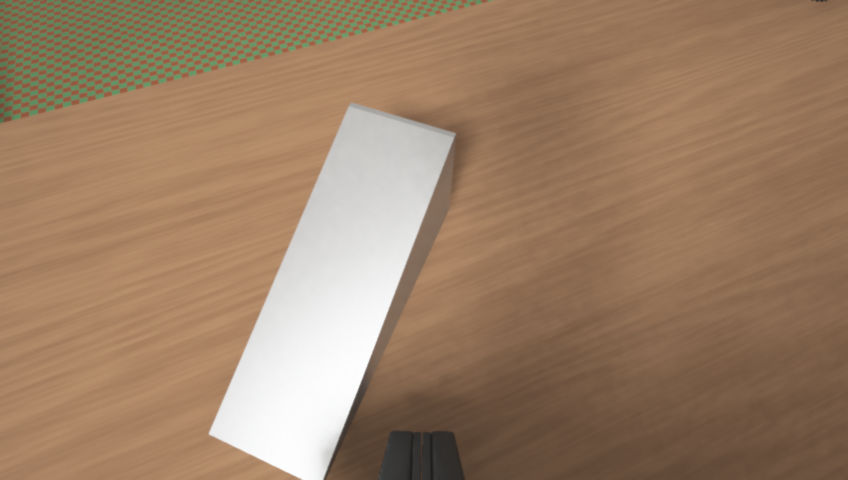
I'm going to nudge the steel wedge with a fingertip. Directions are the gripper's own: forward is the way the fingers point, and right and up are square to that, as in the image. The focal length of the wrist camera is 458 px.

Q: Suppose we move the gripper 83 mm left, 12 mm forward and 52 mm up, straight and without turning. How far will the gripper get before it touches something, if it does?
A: All the way
